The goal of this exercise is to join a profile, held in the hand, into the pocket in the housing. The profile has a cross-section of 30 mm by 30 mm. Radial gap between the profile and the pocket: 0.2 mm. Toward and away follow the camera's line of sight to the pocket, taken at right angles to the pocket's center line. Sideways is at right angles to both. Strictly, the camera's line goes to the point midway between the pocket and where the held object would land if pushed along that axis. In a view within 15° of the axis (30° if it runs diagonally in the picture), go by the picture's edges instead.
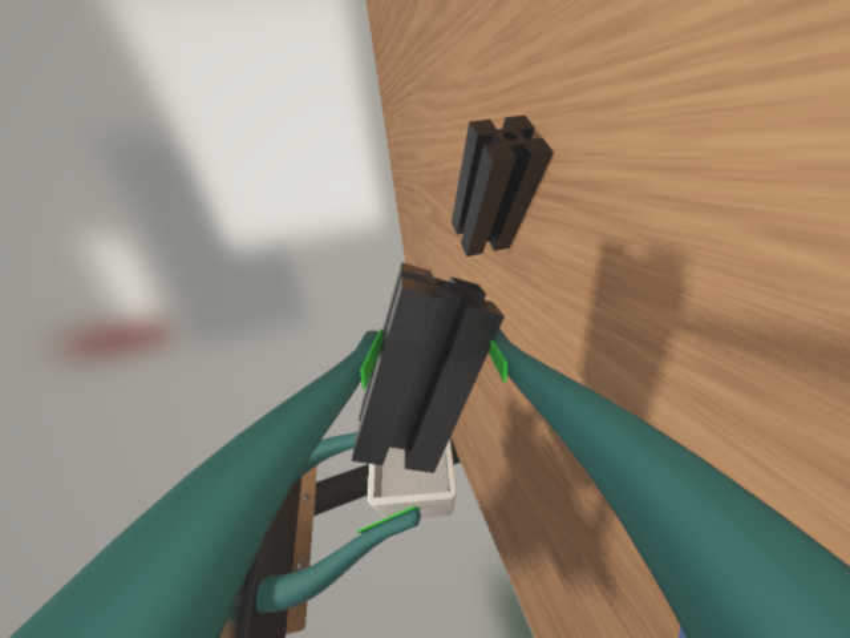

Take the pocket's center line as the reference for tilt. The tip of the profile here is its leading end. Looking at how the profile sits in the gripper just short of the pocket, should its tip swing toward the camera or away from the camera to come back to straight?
Its tip should swing 18.5° away from the camera.

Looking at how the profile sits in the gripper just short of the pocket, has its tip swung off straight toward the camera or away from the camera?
Its tip has swung 18.5° toward the camera.

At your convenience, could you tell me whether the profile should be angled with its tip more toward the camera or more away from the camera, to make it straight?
Away

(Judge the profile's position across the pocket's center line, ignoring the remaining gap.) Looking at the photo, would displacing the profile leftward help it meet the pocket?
No

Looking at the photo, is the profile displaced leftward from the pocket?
Yes

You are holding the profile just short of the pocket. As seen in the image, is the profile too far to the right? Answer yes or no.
No

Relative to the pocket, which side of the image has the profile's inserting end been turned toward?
Left

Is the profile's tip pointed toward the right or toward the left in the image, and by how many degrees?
Toward the left, 28.0°

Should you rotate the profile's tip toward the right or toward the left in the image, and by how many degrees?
Toward the right, 28.0°

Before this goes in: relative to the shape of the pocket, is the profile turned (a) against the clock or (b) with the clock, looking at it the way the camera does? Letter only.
b

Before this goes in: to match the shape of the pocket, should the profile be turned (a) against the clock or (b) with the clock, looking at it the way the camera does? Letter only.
a

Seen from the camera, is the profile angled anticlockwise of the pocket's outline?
No

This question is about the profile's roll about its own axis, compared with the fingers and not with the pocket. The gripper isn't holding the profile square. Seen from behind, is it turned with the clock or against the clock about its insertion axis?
It's turned against the clock.

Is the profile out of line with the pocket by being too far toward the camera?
No
